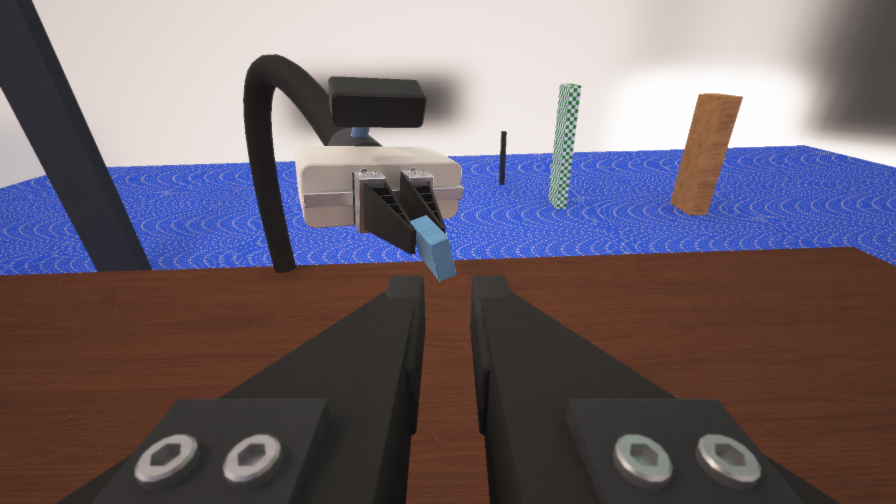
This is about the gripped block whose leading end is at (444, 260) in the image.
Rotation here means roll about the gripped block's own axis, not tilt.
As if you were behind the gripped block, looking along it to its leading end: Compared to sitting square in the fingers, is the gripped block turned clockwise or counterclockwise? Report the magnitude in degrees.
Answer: 17 degrees clockwise

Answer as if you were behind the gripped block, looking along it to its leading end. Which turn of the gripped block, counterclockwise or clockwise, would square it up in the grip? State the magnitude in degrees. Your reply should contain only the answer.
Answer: 17 degrees counterclockwise

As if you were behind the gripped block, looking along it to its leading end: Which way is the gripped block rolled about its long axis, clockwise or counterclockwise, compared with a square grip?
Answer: clockwise
